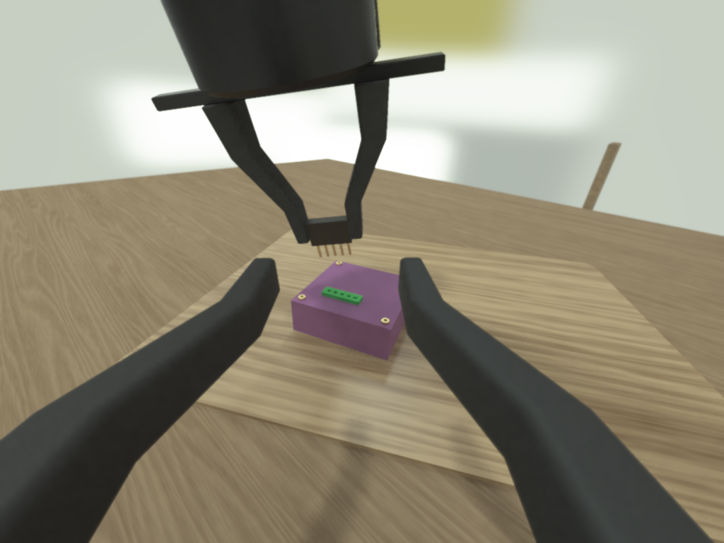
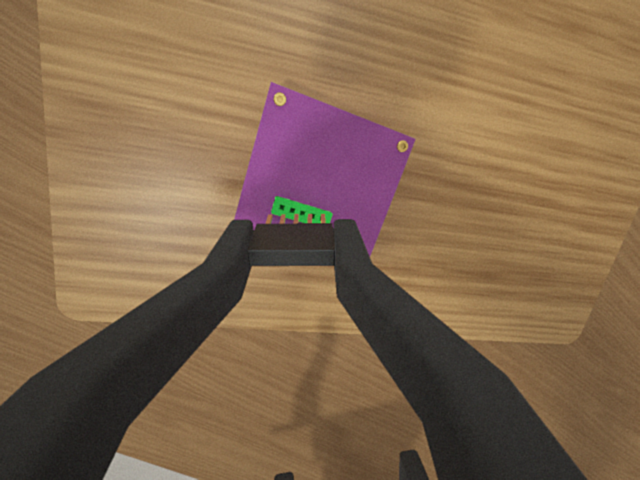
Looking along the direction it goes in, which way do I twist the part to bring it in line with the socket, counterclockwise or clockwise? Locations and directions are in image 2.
Twist it 20° clockwise.
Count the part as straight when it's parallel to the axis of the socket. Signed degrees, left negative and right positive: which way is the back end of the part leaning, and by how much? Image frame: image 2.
-9°
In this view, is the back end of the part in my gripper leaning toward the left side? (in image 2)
Yes
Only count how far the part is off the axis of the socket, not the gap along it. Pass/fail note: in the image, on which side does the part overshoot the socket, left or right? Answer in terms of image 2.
Left
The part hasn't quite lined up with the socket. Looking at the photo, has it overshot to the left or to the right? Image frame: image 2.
It has overshot to the left.
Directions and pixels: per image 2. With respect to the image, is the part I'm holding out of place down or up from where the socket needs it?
up
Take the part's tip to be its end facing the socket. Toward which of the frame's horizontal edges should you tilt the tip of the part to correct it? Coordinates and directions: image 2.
Toward the bottom edge
